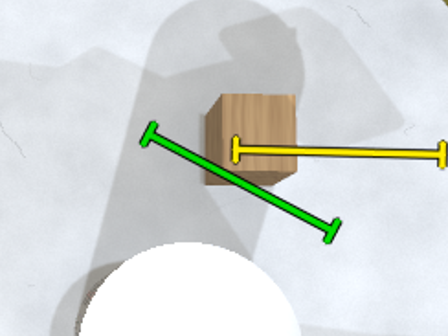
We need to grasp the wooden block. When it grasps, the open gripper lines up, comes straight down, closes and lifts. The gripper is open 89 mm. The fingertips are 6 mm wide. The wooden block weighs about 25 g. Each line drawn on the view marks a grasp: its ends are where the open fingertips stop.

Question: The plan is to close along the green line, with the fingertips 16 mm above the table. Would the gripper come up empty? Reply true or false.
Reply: true
